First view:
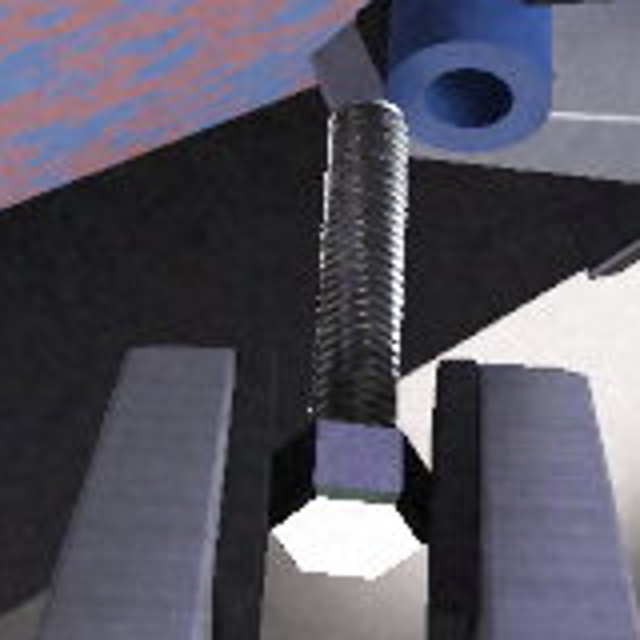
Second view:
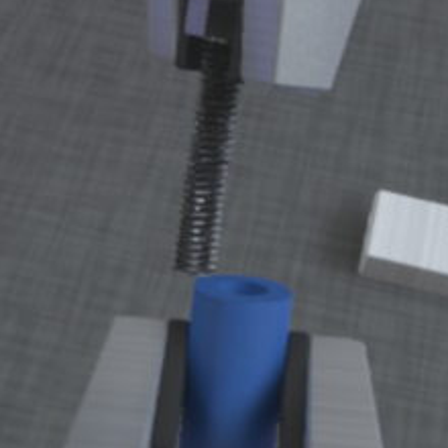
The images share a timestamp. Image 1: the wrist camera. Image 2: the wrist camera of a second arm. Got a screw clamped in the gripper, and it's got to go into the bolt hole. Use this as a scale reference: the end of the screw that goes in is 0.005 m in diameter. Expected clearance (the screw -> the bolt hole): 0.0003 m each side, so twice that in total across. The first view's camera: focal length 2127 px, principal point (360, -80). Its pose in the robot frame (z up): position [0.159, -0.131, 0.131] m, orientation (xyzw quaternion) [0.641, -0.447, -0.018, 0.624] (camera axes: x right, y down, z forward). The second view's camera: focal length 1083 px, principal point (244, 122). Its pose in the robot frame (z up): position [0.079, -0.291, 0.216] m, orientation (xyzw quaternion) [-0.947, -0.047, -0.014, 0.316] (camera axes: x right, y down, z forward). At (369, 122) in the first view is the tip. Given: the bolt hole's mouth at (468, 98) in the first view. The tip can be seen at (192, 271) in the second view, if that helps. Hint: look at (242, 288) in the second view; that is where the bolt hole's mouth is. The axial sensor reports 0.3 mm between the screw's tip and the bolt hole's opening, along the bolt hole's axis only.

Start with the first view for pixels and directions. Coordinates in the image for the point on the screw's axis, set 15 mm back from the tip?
(359, 311)
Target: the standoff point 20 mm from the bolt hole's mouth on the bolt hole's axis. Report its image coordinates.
(459, 370)
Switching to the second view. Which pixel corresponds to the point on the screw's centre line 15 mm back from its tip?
(212, 136)
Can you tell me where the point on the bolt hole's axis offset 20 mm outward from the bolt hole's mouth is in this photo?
(261, 99)
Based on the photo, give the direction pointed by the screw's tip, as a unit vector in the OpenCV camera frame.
[-0.15, 0.98, 0.10]
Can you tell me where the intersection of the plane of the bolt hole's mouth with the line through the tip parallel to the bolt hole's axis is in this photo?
(192, 274)
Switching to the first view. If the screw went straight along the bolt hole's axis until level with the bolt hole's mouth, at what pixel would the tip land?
(369, 119)
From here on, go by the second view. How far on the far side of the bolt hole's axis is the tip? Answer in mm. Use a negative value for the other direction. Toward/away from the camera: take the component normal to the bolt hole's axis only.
3.6
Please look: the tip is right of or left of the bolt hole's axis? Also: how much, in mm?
5.5 mm left
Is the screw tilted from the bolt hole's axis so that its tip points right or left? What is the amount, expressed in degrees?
3° left
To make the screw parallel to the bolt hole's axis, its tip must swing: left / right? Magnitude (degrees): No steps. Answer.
3° right
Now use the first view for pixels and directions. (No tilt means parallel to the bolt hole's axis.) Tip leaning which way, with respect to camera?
Away from the camera.
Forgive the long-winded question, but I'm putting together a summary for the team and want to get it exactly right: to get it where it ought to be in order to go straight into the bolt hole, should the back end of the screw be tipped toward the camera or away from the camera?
Away
